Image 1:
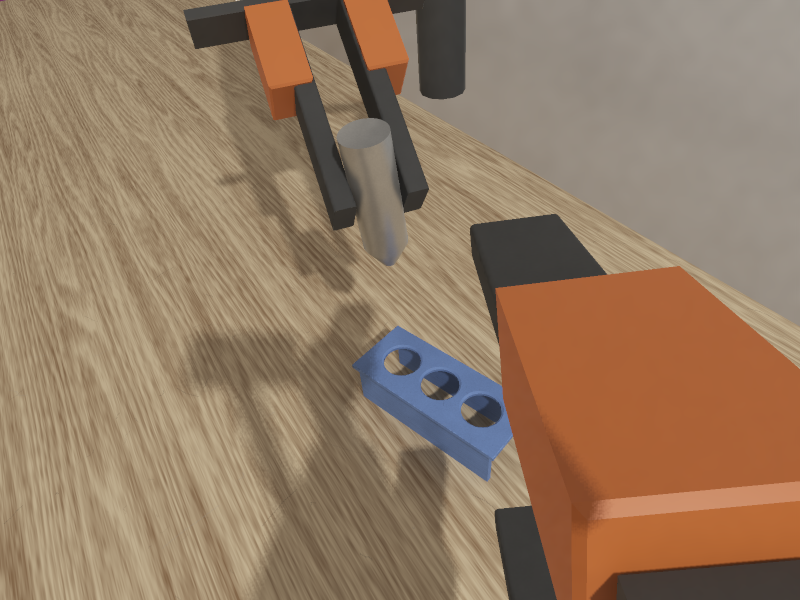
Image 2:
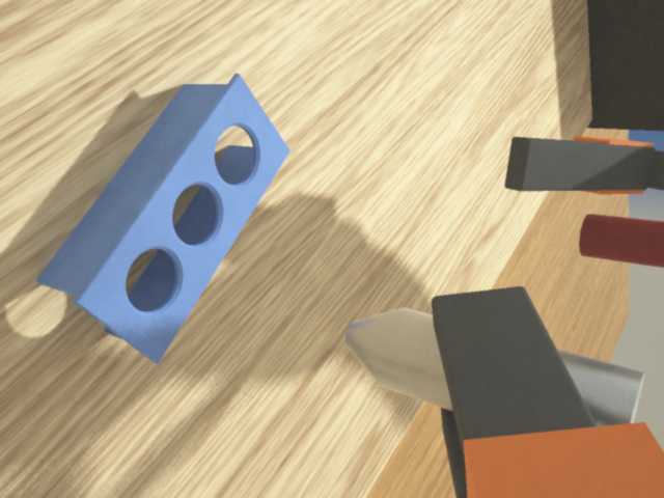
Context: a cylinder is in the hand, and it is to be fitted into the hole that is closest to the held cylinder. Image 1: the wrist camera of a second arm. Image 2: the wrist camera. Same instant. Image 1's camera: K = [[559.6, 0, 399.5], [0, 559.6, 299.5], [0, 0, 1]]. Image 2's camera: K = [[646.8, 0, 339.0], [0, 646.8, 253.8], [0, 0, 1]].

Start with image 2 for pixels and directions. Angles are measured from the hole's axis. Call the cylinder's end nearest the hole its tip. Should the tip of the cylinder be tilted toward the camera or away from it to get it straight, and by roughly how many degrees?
Away from the camera, 6.5°
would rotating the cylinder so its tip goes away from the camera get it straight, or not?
yes
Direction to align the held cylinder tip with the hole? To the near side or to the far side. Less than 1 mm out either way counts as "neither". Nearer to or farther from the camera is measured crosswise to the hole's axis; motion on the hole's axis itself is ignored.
Near side
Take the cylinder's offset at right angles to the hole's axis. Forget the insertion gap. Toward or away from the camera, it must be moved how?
Toward the camera
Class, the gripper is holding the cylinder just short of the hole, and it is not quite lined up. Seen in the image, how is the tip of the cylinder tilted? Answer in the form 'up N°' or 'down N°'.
up 1.8°
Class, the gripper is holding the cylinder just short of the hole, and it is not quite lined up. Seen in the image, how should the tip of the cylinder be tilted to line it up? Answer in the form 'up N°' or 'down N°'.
down 1.8°
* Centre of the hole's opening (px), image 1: [402, 359]
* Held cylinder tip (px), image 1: [389, 260]
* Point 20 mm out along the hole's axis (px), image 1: [400, 337]
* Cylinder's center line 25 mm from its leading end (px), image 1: [381, 223]
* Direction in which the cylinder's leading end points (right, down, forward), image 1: [0.13, 0.66, 0.74]
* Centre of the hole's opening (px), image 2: [155, 281]
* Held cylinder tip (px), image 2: [352, 334]
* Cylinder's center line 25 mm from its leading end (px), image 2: [434, 359]
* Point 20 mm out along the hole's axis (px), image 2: [194, 291]
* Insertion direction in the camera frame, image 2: [-0.81, -0.15, 0.57]
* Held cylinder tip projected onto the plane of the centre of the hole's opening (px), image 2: [163, 283]
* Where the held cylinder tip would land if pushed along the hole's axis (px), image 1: [399, 364]
